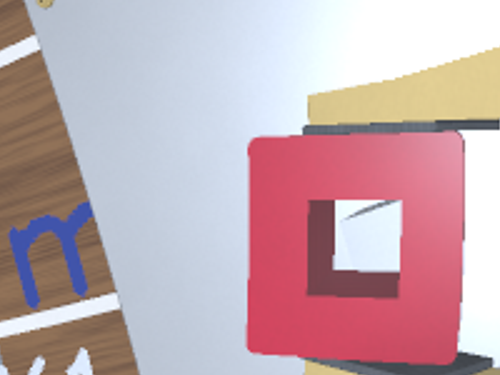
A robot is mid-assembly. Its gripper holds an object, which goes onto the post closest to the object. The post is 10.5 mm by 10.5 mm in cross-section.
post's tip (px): (379, 244)
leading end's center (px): (373, 229)
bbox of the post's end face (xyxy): [339, 200, 420, 286]
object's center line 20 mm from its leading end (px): (354, 247)
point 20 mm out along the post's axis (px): (360, 262)
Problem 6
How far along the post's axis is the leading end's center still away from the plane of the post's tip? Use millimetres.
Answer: Hard to tell from nearly end-on: about 6 to 21 mm. A side view would settle it.
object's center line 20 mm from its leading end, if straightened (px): (351, 247)
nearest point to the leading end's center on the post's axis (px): (368, 254)
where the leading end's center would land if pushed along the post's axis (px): (383, 221)
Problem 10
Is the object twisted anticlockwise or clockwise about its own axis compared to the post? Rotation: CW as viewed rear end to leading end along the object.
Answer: clockwise
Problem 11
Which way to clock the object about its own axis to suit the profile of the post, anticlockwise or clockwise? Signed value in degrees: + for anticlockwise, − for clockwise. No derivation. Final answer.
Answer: 18
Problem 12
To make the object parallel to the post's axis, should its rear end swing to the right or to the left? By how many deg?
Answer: left, 1 degree
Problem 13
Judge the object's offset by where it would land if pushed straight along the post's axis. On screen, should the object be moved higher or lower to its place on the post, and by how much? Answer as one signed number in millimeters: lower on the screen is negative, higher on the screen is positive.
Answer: -3.5 mm
